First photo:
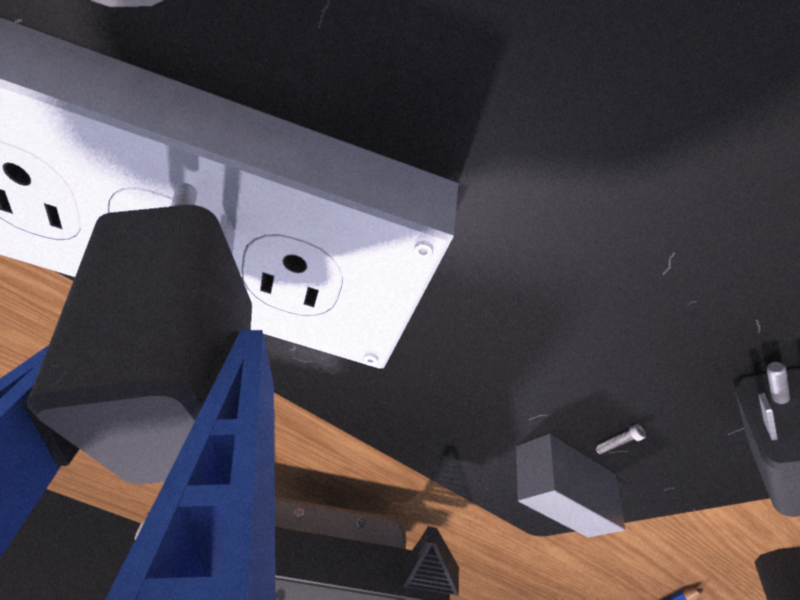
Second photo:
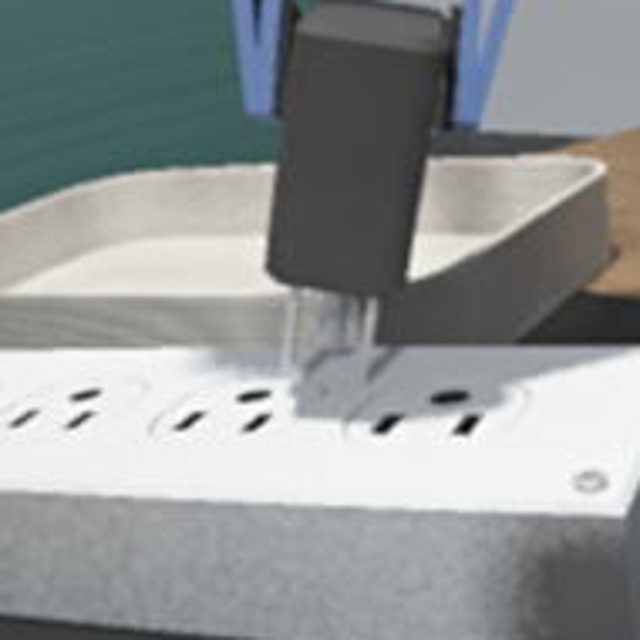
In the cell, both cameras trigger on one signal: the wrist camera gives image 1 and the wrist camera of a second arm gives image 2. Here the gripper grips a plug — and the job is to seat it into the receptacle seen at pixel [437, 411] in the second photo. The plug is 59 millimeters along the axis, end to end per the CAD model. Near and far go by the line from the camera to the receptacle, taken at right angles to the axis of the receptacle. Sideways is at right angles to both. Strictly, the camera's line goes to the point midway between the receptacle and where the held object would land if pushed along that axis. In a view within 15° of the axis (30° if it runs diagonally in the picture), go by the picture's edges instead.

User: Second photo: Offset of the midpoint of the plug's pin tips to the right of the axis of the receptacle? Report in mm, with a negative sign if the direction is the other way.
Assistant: -16.4
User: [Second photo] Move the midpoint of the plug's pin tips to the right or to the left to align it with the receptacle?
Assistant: right
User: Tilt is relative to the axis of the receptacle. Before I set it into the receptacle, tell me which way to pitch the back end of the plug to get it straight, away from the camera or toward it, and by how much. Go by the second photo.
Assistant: Away from the camera by 7°
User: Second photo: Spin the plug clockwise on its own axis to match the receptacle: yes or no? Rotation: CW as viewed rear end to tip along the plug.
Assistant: yes
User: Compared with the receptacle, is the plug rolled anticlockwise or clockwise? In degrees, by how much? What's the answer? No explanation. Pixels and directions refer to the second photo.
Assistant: anticlockwise, 19°
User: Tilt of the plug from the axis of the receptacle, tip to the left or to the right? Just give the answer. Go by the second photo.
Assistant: left
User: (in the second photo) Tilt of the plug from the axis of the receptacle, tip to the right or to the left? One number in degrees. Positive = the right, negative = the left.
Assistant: -15
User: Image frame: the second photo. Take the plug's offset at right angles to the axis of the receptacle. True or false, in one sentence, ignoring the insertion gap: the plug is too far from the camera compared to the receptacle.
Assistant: True, it is too far from the camera.
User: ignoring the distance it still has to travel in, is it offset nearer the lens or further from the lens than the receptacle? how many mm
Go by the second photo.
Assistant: further from the lens, 24.9 mm
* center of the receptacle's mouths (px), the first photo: (291, 278)
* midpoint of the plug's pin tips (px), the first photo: (195, 209)
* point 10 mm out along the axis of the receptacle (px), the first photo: (280, 305)
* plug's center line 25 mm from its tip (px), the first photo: (179, 289)
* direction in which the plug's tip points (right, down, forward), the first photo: [-0.13, -0.77, 0.62]
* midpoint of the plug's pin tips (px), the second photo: (327, 359)
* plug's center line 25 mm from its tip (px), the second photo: (346, 220)
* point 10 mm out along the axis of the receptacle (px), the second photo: (429, 349)
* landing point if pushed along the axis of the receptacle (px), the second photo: (329, 374)
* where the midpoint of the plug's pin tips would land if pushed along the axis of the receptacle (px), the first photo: (199, 203)
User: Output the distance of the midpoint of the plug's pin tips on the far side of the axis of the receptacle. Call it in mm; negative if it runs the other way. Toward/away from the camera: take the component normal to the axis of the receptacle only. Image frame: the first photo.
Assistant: -8.8
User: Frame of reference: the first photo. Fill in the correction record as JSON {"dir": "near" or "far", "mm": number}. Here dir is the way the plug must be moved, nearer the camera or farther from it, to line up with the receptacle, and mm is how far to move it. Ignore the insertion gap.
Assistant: {"dir": "far", "mm": 8.8}
